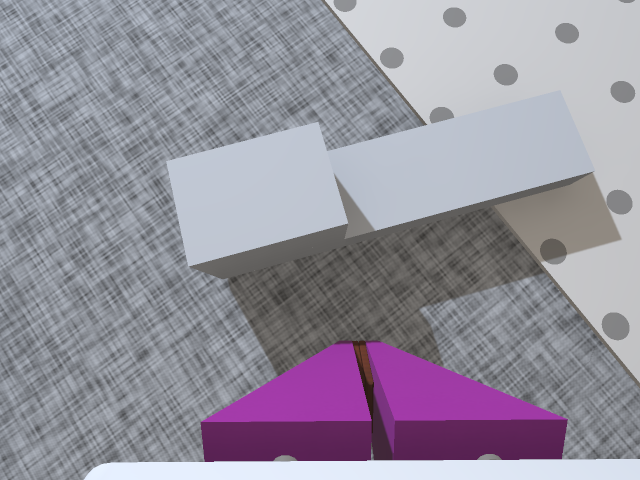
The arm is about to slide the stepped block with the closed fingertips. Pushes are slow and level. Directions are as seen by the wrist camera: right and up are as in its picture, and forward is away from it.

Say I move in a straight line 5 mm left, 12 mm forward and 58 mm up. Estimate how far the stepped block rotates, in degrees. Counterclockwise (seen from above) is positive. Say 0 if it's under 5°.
-18

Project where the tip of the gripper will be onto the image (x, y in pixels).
(338, 181)

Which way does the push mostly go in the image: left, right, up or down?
up

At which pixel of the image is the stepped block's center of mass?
(350, 191)

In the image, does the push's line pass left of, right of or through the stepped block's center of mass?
Left of it

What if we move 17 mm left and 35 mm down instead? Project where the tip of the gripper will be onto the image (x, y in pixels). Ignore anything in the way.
(304, 473)

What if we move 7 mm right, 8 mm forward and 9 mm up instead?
(376, 328)

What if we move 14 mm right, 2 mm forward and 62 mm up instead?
(402, 163)
